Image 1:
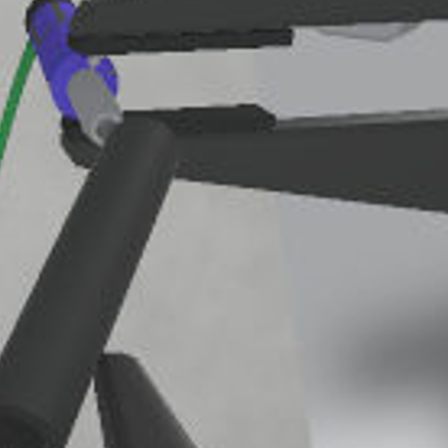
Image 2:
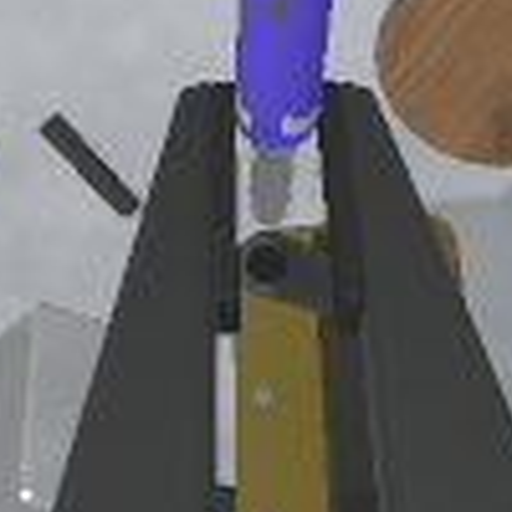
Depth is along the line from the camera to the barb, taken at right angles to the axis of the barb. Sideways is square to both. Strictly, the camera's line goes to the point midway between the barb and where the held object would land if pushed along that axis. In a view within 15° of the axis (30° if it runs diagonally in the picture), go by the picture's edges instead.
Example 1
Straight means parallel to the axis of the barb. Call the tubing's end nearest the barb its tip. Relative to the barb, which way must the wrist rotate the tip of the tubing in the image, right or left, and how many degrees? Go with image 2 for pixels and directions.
Right, 17 degrees

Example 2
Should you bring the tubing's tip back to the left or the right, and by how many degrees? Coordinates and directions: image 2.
The right, 17°

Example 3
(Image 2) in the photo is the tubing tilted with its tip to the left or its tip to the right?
left

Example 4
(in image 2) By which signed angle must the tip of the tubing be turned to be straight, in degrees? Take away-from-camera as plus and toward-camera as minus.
+26°

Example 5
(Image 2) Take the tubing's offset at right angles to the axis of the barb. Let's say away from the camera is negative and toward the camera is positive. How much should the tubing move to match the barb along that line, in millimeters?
-3.1 mm

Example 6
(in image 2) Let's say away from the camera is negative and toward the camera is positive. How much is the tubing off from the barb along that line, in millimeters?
+3.1 mm

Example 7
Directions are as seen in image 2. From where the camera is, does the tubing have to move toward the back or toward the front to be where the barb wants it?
back
